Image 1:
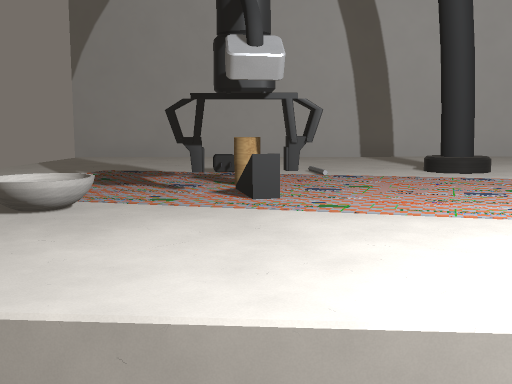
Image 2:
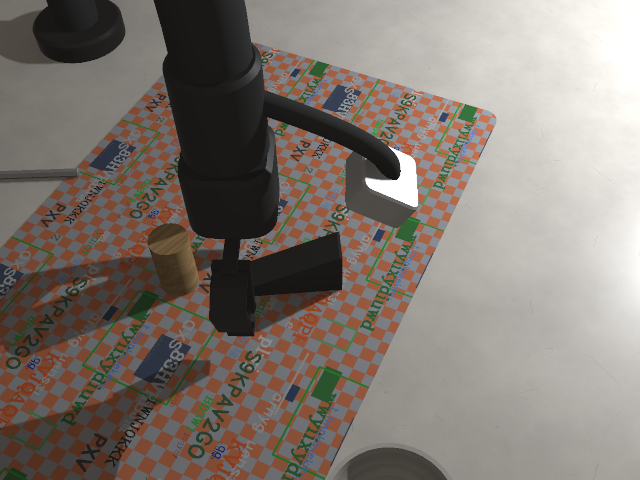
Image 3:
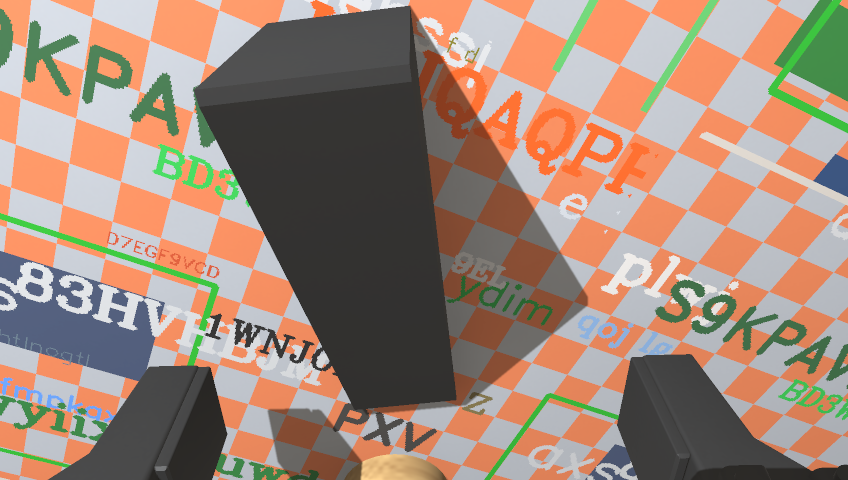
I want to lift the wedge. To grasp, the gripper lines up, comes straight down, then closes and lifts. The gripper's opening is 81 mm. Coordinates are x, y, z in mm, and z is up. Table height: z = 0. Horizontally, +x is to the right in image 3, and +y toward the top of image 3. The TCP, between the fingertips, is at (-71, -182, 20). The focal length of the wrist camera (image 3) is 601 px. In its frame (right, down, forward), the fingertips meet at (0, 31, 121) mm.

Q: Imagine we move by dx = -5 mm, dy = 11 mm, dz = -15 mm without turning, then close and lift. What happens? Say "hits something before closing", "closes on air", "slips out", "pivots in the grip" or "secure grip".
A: secure grip
